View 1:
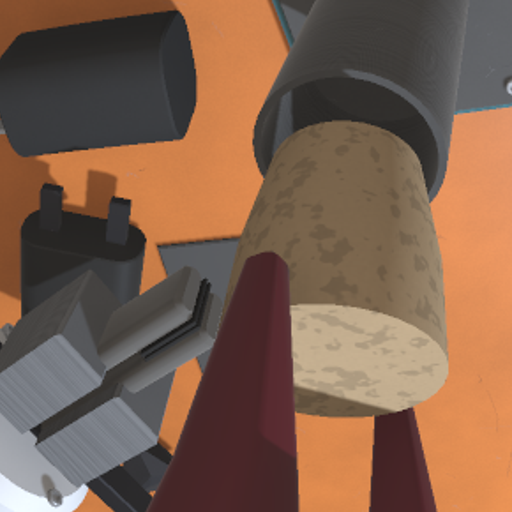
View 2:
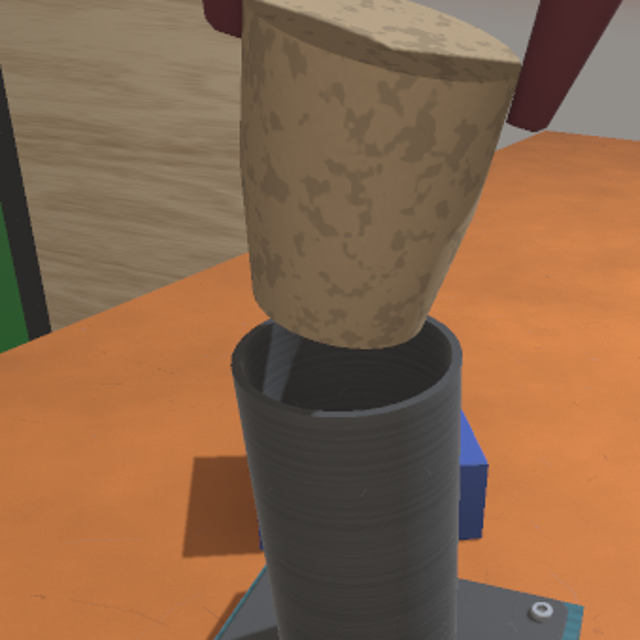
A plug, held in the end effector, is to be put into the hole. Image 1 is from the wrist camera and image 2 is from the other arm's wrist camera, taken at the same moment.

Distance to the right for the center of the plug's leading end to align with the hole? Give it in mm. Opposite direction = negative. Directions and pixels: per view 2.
0.5
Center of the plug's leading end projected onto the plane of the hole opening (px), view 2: (344,347)
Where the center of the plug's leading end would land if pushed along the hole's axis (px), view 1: (354,148)
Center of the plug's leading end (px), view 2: (340,300)
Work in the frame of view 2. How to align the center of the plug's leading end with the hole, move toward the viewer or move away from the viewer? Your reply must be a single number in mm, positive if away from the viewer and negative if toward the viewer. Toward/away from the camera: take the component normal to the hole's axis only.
-1.8
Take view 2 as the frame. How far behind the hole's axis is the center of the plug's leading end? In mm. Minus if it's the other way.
1.8
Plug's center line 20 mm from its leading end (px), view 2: (363,166)
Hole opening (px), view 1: (348,155)
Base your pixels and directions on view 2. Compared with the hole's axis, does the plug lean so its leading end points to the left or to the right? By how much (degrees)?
13° left
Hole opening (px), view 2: (347,353)
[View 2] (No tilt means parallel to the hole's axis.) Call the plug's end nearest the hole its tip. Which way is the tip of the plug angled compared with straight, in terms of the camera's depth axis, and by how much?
Away from the camera, 3°
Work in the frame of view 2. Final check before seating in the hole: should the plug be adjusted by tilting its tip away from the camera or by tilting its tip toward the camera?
It should be adjusted by tilting its tip 3° toward the camera.
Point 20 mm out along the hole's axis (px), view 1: (326,227)
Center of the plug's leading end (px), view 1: (346,174)
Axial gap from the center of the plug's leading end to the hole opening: 7.8 mm
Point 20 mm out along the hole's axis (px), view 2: (337,223)
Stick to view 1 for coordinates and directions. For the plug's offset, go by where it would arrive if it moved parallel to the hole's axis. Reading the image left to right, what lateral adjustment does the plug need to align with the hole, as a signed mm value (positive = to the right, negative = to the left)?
-0.7 mm
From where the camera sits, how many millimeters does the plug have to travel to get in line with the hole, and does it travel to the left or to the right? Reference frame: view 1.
0.7 mm, to the left
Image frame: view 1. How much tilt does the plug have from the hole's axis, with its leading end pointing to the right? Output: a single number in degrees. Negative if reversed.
-9
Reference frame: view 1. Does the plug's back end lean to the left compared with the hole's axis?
No
